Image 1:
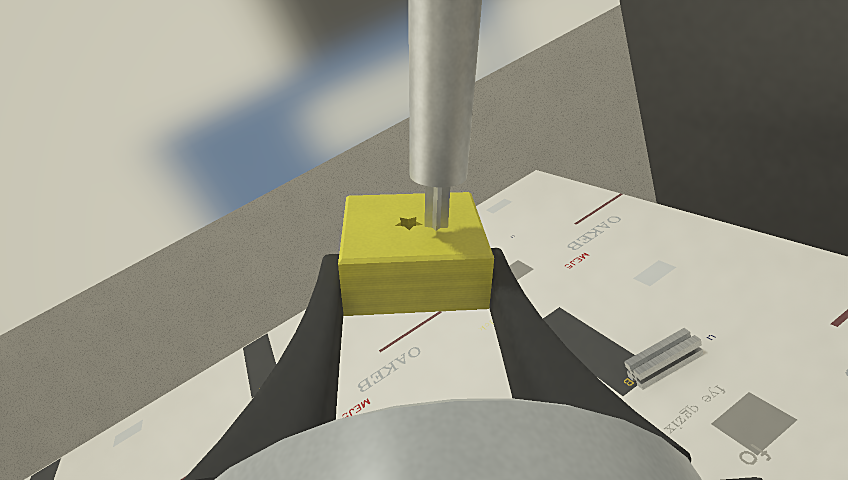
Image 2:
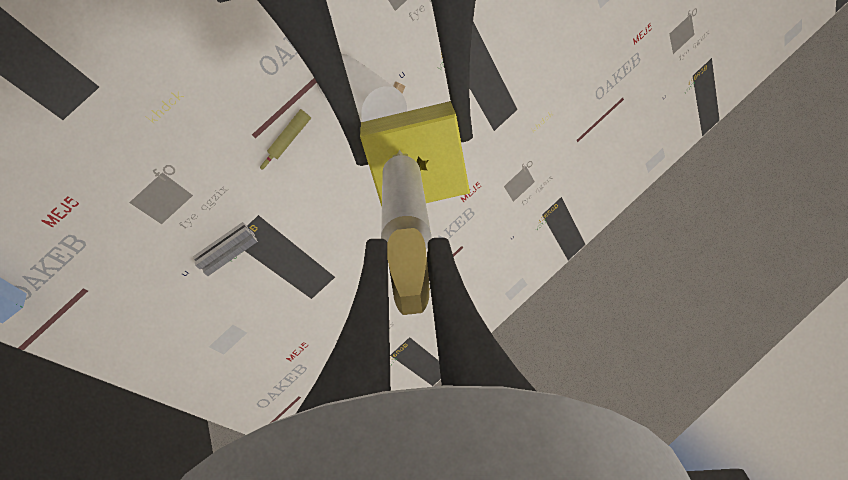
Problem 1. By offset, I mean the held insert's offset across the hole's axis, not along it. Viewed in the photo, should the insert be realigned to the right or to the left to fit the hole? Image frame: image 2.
Right

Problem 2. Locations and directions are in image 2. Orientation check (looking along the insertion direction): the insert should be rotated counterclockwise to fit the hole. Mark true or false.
True

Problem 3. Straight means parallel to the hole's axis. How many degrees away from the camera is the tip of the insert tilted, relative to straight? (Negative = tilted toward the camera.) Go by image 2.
-2°

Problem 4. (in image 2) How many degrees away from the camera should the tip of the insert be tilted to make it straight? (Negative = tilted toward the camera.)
2°

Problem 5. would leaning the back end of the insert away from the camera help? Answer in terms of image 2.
no

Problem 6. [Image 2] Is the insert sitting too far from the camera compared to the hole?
No

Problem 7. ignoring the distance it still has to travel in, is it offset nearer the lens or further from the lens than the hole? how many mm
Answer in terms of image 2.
nearer the lens, 5.7 mm

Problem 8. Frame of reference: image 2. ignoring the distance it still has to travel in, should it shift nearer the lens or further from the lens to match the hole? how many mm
further from the lens, 5.7 mm
